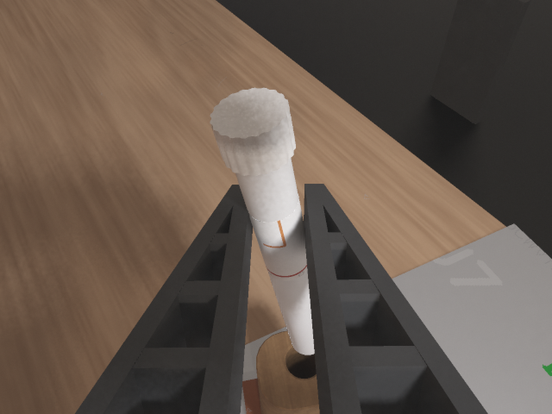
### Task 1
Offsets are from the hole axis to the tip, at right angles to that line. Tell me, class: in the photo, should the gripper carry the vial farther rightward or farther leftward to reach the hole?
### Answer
It should carry it farther leftward.

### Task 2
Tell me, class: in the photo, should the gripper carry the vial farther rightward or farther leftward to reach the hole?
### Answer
It should carry it farther leftward.

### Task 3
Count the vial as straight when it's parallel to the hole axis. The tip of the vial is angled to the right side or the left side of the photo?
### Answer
It is angled to the right side.

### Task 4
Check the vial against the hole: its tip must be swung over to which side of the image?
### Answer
Left

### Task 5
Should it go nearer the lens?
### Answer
No

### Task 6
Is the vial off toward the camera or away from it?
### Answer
toward

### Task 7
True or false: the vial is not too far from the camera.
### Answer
True
